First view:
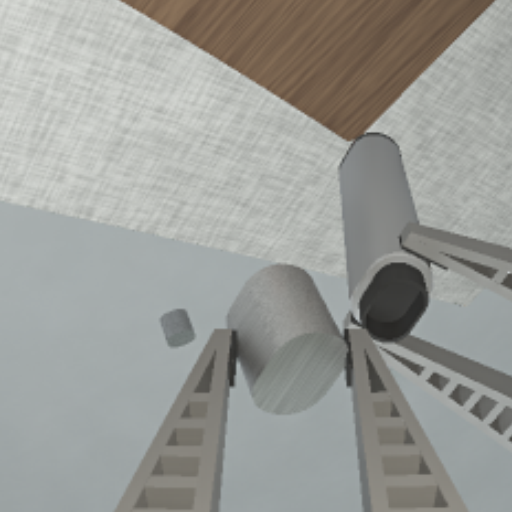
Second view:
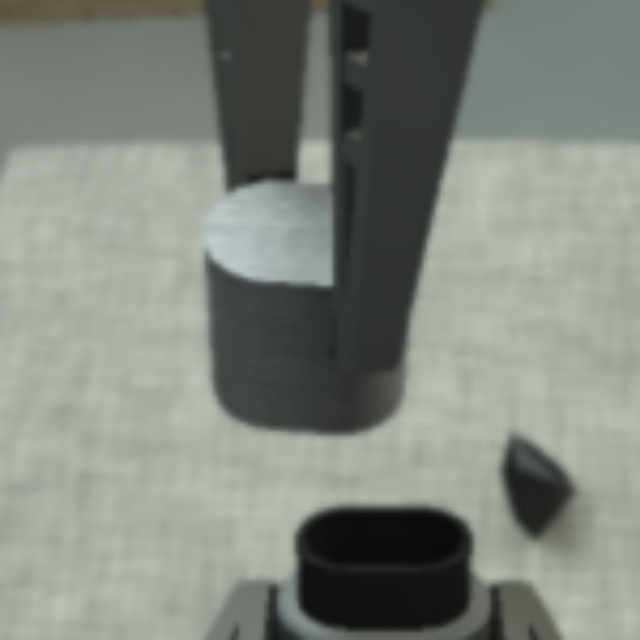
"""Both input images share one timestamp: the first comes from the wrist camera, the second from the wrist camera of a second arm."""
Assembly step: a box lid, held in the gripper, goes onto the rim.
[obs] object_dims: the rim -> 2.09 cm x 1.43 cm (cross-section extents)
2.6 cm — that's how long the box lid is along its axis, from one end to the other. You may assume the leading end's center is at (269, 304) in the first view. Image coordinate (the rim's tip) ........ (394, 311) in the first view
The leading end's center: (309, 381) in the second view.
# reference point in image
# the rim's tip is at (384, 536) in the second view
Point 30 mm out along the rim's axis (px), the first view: (406, 385)
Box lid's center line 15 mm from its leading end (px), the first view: (286, 343)
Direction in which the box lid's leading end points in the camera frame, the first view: [-0.30, -0.62, 0.73]
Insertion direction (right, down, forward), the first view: [0.01, -0.56, 0.83]
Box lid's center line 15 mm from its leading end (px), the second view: (309, 298)
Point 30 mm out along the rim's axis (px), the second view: (384, 301)
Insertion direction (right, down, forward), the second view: [0.00, 0.84, 0.54]
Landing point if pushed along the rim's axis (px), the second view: (310, 413)
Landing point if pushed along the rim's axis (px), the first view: (270, 294)

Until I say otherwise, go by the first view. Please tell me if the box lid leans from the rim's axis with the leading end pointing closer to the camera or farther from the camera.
Closer

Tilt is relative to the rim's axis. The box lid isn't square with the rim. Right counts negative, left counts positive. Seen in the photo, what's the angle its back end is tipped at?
-17°

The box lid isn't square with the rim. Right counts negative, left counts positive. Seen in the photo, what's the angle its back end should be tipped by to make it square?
17°

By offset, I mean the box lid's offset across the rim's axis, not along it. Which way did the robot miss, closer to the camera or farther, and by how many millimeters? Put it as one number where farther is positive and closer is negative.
-7.4 mm

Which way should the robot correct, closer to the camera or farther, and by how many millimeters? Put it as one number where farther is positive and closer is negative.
+7.4 mm

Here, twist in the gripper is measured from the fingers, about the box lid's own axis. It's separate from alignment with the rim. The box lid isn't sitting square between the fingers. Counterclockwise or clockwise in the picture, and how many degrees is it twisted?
Clockwise, 31°

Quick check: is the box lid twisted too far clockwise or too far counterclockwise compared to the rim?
clockwise

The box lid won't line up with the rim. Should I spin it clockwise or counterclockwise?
Spin it 4° counterclockwise.

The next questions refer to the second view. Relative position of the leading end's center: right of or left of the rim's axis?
Left
